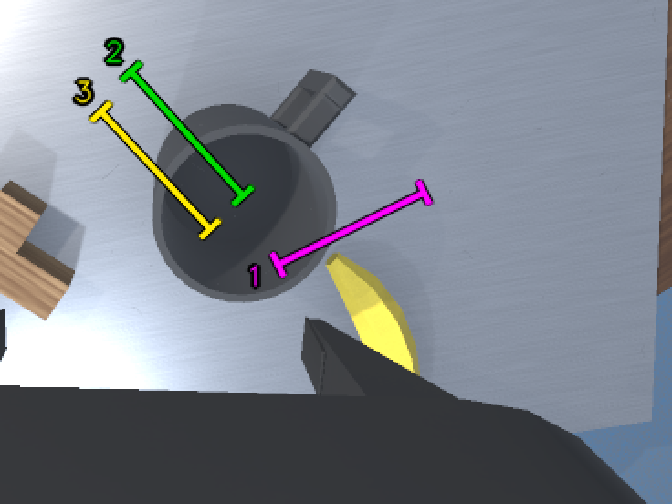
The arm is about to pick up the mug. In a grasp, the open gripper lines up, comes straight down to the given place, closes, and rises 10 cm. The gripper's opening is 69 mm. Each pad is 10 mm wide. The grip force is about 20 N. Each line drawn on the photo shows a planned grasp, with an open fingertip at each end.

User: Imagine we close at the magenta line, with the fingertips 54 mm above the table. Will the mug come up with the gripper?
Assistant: No
